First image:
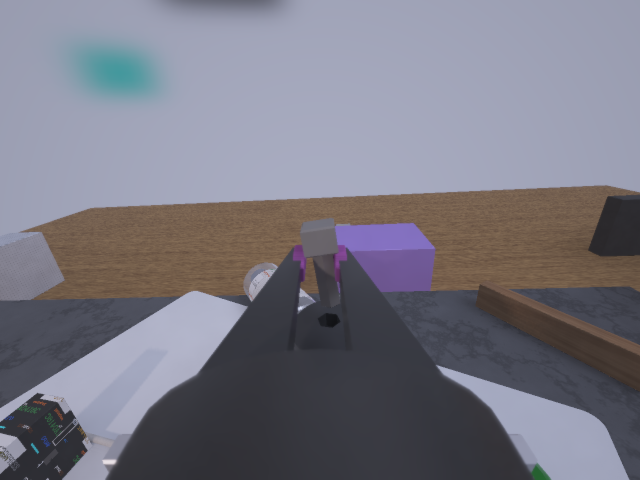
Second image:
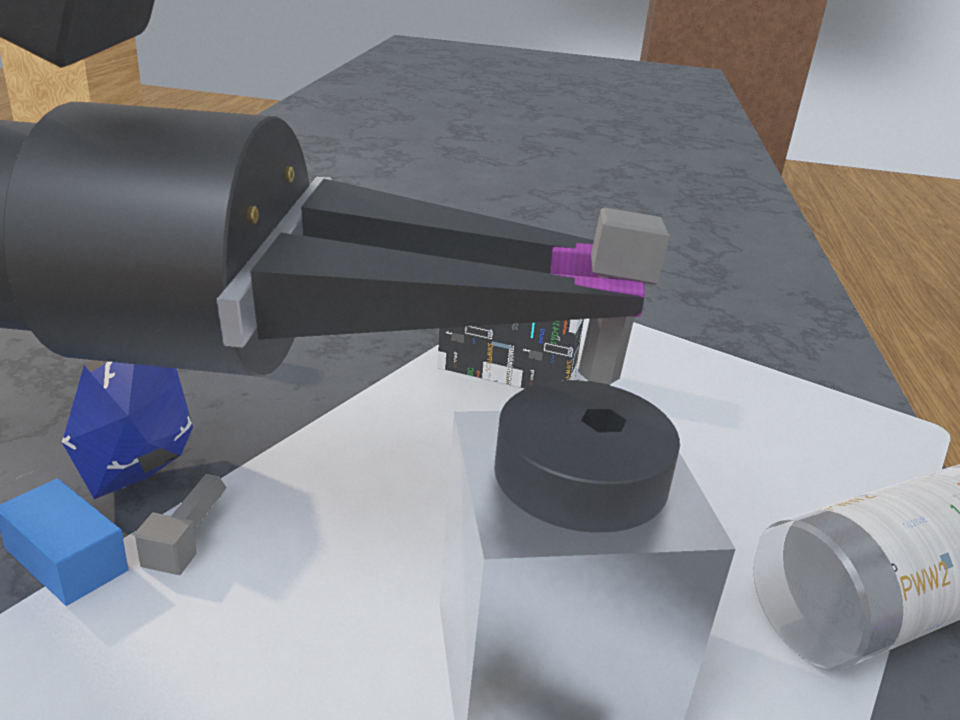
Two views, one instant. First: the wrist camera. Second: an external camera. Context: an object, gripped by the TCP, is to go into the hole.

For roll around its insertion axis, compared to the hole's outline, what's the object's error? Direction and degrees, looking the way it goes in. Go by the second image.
Clockwise 14°

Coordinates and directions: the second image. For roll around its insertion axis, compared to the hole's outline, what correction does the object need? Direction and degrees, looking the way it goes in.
Counterclockwise 14°

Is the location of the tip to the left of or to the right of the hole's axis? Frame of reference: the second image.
left

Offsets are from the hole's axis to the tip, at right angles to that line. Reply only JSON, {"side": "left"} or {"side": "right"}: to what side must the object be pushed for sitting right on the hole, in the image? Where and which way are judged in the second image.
{"side": "right"}

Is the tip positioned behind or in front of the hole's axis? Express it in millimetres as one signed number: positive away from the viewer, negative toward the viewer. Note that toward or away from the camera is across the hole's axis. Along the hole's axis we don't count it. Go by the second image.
-2.2

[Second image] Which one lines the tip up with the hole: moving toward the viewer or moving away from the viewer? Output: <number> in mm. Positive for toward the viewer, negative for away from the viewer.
-2.2

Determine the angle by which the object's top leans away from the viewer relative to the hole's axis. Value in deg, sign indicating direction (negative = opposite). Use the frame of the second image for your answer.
6

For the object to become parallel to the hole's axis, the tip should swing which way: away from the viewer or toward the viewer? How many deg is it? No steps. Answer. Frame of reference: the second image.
6° away

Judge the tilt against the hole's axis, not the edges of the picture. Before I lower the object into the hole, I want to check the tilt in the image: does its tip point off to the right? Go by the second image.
No

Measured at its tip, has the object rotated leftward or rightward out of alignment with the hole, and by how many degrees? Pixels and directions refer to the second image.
Leftward, 3°
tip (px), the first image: (330, 302)
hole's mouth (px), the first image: (329, 320)
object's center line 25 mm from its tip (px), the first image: (324, 266)
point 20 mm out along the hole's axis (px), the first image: (327, 294)
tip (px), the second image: (598, 376)
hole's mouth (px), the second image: (603, 420)
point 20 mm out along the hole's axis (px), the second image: (613, 368)
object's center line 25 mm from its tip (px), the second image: (615, 304)
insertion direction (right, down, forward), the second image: [-0.08, 0.87, 0.49]
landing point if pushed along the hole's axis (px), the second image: (590, 421)
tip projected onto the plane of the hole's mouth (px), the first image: (331, 324)

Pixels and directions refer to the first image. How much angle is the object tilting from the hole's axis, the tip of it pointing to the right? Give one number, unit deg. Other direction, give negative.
6

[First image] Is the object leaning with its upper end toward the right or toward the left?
Its upper end is leaning toward the left.
